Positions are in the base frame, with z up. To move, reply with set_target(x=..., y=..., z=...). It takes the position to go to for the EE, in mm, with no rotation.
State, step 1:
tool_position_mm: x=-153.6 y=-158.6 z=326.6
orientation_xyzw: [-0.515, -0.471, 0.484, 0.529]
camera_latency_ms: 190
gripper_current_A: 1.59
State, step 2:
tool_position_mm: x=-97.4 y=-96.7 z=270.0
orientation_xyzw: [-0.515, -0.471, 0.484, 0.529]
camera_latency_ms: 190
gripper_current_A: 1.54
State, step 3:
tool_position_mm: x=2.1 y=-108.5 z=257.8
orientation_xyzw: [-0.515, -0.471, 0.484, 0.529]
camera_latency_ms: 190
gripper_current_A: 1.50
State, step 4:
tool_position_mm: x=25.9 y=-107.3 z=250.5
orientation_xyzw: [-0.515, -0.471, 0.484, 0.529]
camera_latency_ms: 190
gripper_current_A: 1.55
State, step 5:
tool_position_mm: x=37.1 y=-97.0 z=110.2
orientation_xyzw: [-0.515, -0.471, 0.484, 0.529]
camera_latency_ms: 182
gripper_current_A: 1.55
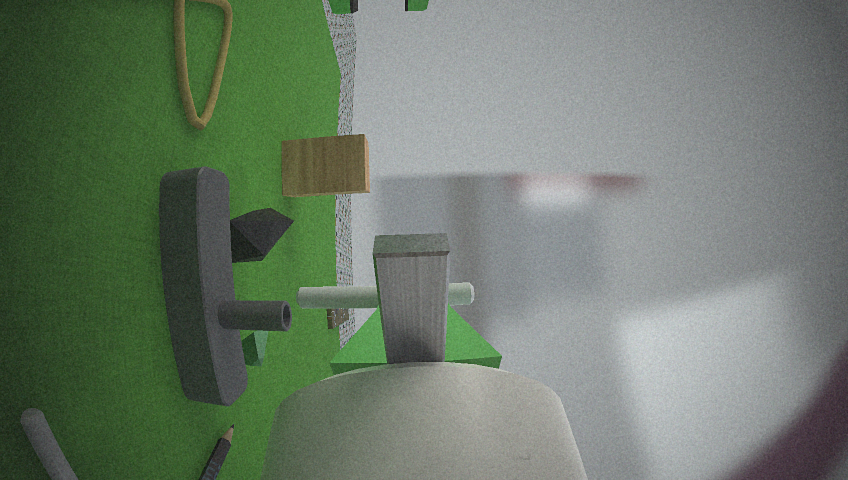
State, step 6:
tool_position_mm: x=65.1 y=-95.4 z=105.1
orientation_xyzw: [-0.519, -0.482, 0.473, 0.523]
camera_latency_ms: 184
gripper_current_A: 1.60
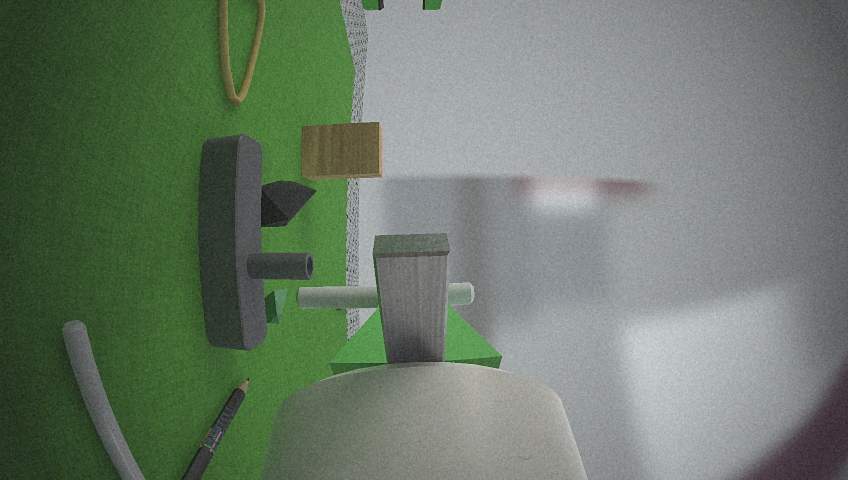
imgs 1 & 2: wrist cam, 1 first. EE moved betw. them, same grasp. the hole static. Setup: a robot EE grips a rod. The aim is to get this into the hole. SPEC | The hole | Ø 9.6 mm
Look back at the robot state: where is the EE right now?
x=65.1 y=-95.4 z=105.1
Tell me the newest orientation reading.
[-0.519, -0.482, 0.473, 0.523]
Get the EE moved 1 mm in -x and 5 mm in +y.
set_target(x=64.1, y=-90.4, z=105.1)
